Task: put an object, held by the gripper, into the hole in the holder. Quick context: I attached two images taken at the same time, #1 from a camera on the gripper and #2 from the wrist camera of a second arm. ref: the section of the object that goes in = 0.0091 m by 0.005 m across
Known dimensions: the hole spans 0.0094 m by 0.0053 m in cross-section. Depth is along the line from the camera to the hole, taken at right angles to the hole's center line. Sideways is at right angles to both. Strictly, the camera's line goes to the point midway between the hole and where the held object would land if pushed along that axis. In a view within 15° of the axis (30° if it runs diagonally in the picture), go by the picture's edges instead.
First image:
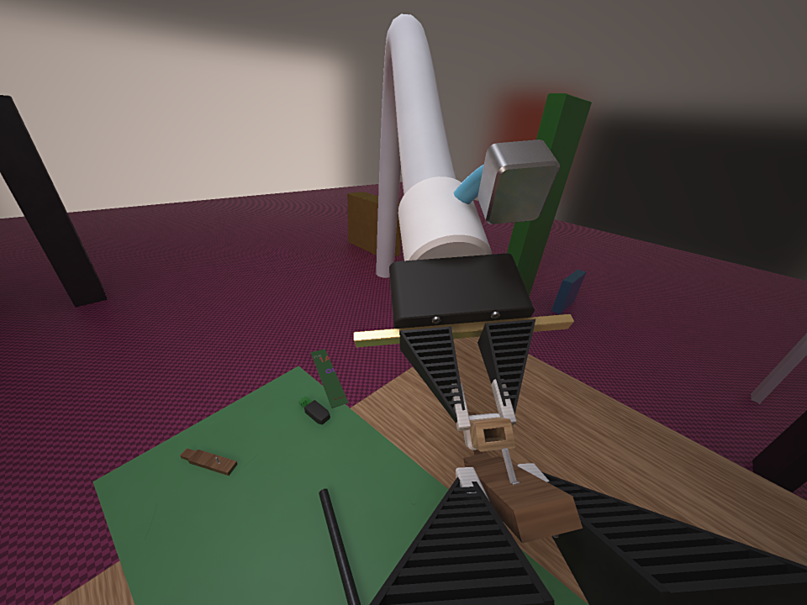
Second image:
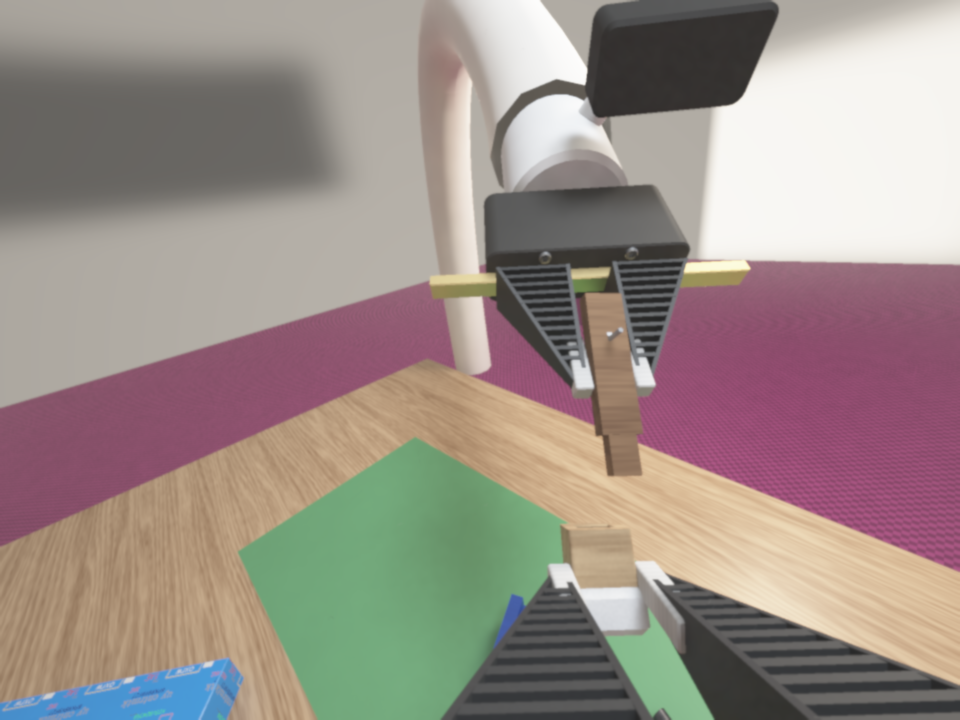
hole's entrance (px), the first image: [495, 434]
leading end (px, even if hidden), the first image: [475, 462]
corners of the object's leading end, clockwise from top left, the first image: [463, 457], [484, 453], [487, 466], [466, 470]
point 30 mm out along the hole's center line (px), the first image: [520, 444]
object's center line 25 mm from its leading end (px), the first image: [494, 477]
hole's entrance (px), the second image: [593, 526]
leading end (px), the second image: [624, 476]
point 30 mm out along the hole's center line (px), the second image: [581, 418]
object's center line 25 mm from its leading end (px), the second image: [613, 396]
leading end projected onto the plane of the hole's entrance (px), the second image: [630, 521]
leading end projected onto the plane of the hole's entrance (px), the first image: [468, 456]

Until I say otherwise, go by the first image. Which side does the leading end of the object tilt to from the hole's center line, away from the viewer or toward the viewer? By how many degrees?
0°

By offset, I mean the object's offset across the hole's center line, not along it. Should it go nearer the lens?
No

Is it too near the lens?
Yes

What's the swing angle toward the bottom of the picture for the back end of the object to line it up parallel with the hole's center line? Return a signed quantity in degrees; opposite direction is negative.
0

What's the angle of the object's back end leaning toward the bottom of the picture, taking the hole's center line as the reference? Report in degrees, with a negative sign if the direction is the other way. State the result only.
0
